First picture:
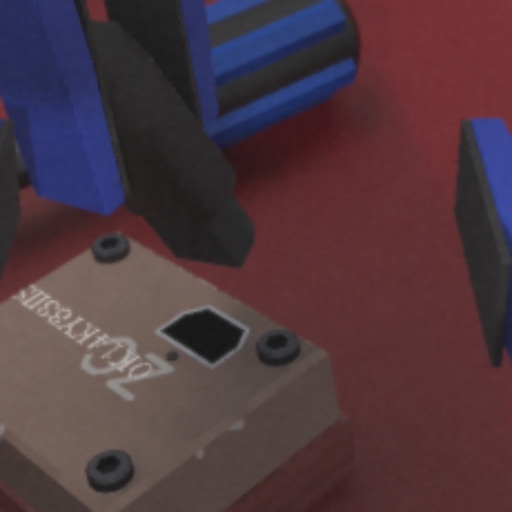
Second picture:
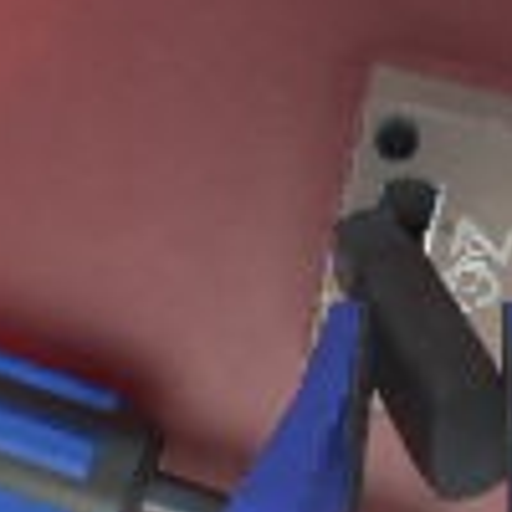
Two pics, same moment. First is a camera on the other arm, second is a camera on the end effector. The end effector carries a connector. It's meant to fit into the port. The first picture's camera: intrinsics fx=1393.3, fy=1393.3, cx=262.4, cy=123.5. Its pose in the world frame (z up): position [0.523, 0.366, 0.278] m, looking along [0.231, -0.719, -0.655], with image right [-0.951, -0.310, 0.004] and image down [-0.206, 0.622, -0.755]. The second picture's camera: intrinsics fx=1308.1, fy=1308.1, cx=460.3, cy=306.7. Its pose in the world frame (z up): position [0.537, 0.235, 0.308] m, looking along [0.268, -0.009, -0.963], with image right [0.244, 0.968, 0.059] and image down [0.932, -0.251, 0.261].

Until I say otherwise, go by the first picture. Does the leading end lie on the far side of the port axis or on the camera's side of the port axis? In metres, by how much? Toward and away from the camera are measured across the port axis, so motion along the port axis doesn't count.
far side, 0.003 m
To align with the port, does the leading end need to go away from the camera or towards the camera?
towards
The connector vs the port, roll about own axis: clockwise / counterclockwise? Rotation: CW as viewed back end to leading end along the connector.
counterclockwise
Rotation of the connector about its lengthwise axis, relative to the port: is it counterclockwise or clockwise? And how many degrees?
counterclockwise, 15 deg
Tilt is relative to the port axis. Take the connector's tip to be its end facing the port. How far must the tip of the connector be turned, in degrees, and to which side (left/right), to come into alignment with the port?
19 degrees, left
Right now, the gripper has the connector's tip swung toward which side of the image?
Right
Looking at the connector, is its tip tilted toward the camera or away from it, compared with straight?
away
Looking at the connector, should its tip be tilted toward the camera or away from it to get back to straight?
toward
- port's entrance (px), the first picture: [206, 333]
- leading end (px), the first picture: [220, 242]
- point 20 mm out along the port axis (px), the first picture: [183, 233]
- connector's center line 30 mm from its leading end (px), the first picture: [127, 122]
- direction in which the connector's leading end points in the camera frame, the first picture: [0.43, 0.63, 0.64]
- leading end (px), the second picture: [360, 247]
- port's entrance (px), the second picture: [403, 218]
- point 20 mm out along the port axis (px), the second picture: [397, 275]
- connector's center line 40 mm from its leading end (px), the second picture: [453, 413]
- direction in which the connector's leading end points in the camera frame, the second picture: [-0.35, -0.55, 0.76]
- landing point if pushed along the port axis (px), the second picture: [366, 205]
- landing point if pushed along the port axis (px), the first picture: [236, 315]
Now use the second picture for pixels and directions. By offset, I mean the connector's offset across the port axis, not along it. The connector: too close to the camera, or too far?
Too close
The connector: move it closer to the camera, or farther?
Farther
